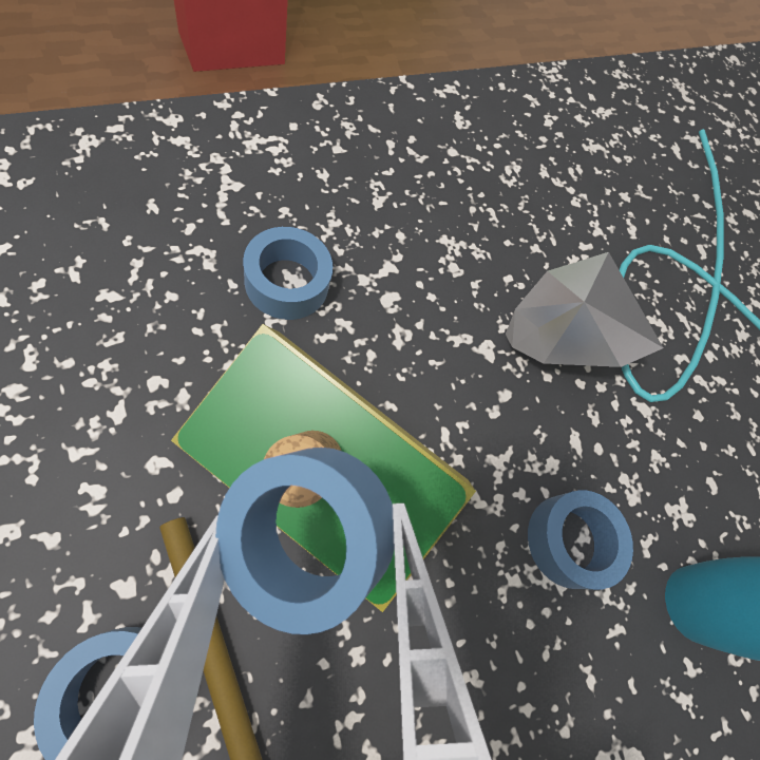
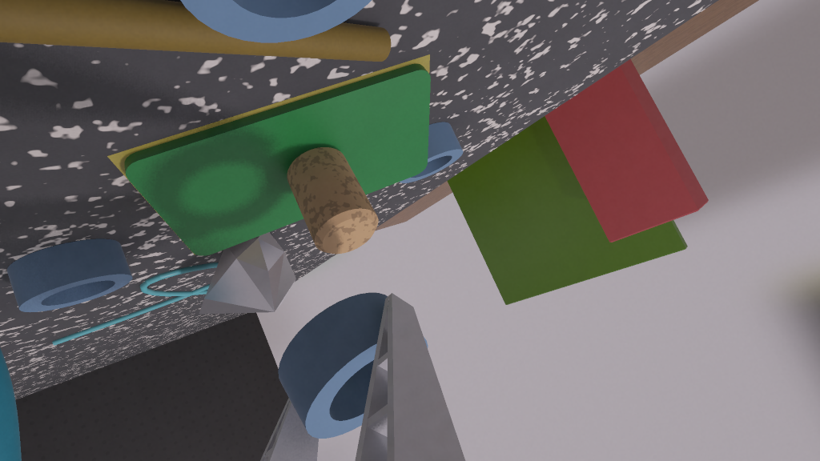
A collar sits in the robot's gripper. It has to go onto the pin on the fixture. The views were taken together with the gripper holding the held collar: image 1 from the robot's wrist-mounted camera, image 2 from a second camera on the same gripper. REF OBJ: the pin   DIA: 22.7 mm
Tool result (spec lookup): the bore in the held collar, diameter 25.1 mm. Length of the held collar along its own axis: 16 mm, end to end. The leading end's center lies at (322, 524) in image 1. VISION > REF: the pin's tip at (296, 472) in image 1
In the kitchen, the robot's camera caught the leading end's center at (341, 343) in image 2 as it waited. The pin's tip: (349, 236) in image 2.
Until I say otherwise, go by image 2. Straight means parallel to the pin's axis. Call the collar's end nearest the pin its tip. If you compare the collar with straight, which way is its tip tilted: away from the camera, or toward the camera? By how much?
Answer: Away from the camera, 10 degrees

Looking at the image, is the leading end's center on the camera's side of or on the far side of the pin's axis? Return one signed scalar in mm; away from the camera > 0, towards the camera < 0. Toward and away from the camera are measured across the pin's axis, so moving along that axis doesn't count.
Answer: 0
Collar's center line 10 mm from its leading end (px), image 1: (304, 535)
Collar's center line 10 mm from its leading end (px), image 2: (359, 369)
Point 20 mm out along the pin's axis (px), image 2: (373, 285)
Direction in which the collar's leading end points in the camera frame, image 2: [-0.59, -0.56, 0.58]
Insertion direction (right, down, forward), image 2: [-0.44, -0.75, 0.50]
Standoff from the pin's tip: 32 mm
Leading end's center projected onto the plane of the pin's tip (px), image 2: (305, 256)
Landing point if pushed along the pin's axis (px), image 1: (337, 500)

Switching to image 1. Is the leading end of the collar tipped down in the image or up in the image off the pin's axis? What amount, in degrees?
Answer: 1° up
